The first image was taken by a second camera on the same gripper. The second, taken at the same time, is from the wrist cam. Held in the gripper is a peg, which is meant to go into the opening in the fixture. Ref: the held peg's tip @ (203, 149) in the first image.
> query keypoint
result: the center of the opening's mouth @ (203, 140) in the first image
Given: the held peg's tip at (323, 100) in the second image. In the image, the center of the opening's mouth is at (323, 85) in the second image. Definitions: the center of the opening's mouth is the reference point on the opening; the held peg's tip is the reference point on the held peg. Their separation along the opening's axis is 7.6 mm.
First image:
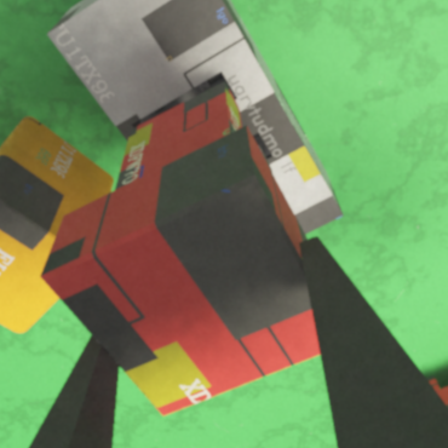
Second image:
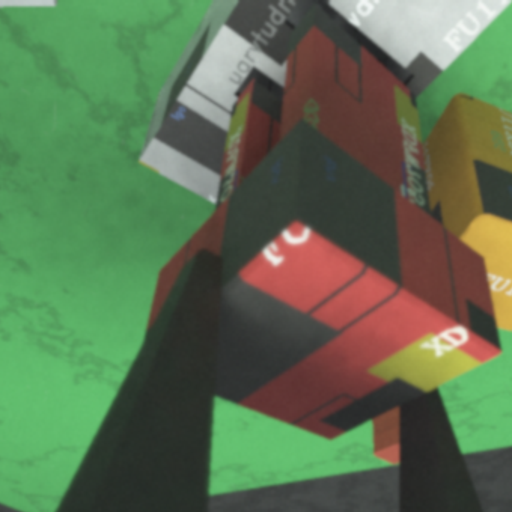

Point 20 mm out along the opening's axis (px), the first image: (203, 163)
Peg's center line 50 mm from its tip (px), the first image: (202, 219)
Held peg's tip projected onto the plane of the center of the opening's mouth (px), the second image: (323, 86)
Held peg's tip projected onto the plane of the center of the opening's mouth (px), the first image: (203, 141)
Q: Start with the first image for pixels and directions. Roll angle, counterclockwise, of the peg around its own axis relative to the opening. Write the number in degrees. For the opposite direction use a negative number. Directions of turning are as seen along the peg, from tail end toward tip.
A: -3
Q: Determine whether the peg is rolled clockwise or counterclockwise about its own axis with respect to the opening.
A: Clockwise
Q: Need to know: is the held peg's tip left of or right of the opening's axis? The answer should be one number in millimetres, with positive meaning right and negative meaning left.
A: -0.2
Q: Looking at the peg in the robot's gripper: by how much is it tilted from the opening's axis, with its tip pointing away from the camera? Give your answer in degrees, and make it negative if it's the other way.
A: 0
